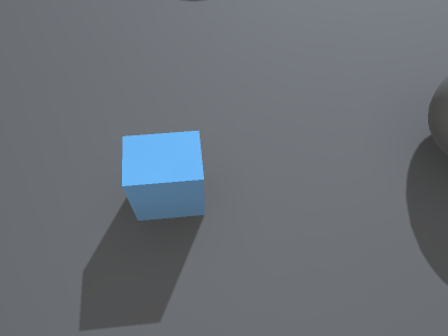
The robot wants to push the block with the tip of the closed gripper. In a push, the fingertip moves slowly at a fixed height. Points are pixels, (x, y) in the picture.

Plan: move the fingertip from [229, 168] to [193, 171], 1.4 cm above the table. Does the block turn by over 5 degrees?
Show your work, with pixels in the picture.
In the picture, it goes mostly left.
The center of mass is at [166, 178]. Projected to the push's height, it's at [168, 185].
The push's line passes above the center of mass.
Pushing left, above the center of mass, turns it counterclockwise.
Answer: Yes
